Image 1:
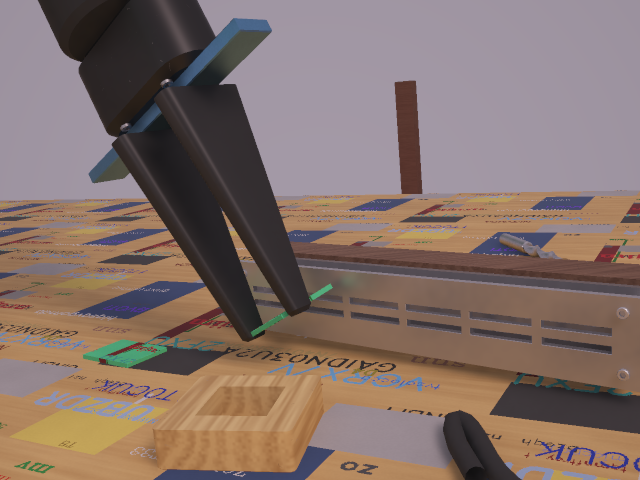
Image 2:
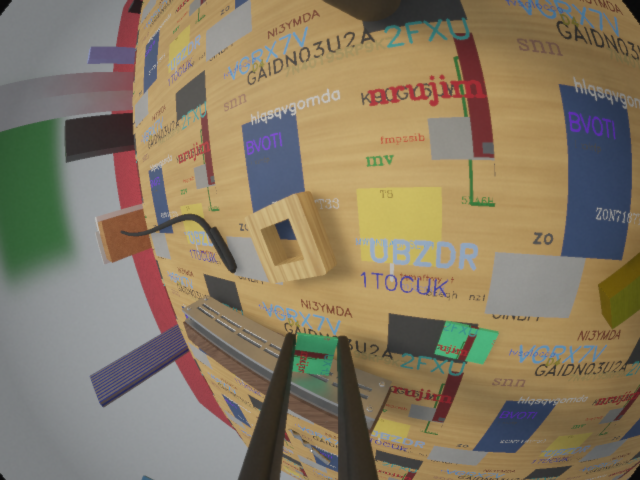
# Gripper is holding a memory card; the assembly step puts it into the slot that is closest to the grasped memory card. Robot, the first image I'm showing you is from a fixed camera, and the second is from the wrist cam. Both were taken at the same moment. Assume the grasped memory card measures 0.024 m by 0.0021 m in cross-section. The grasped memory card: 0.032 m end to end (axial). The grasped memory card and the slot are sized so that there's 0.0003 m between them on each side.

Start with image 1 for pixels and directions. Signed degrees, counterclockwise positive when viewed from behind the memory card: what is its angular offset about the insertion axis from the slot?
+29
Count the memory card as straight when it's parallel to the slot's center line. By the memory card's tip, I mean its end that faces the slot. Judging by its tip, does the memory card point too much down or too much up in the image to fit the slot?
up
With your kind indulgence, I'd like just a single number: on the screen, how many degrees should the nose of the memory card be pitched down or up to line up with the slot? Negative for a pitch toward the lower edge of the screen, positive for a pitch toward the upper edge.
-7°
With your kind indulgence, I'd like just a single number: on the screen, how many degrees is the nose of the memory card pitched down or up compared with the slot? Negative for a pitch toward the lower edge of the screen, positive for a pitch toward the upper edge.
+7°
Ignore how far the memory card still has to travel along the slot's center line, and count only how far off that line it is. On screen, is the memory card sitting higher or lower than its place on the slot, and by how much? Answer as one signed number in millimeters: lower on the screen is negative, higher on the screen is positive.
+1.5 mm
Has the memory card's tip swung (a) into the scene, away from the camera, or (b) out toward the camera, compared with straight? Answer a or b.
b
